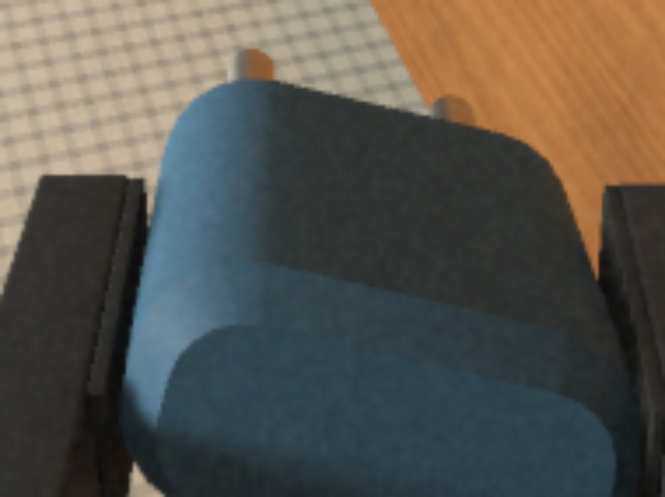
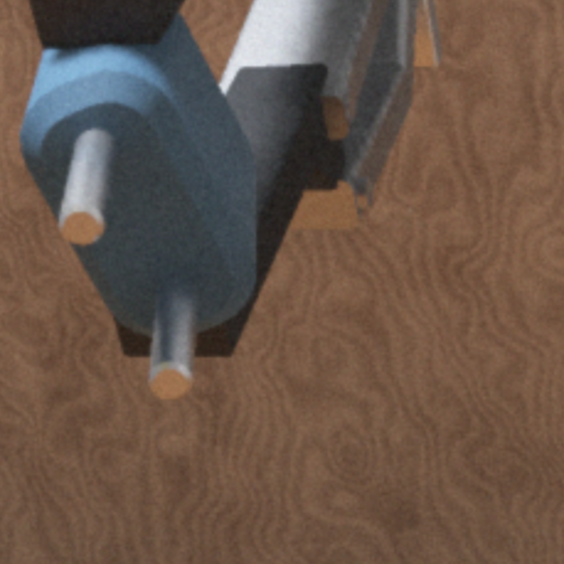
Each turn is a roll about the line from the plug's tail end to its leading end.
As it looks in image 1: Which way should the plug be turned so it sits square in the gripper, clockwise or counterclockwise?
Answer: Counterclockwise
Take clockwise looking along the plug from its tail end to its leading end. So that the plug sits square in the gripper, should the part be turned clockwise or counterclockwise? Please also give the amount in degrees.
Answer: Counterclockwise, 15 deg
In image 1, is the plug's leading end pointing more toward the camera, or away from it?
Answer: Away
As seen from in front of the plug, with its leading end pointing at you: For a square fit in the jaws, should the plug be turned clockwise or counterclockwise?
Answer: Clockwise
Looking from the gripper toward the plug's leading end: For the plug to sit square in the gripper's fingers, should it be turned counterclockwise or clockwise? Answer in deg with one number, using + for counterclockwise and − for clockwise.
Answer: 15
